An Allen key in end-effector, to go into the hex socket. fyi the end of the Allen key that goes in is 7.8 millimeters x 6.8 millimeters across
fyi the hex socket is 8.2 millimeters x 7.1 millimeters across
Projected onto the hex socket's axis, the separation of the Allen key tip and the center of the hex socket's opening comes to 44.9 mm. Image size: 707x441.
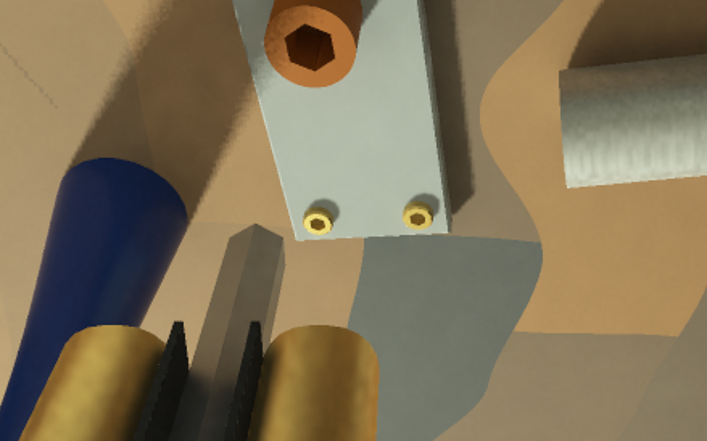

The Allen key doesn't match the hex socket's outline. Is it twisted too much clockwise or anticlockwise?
clockwise
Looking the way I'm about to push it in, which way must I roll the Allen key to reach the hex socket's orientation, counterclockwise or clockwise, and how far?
Counterclockwise, 7°.
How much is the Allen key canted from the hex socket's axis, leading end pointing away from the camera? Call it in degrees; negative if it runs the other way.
16
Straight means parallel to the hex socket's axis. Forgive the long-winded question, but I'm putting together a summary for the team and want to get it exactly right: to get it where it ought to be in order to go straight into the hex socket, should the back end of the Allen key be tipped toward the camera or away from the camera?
Away
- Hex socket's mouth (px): x=310, y=48
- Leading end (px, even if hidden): x=258, y=249
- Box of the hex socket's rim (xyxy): [285, 24, 334, 70]
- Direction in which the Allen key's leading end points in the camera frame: [0.00, -0.57, 0.82]
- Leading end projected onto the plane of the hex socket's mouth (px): x=304, y=51
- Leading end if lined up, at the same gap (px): x=264, y=246
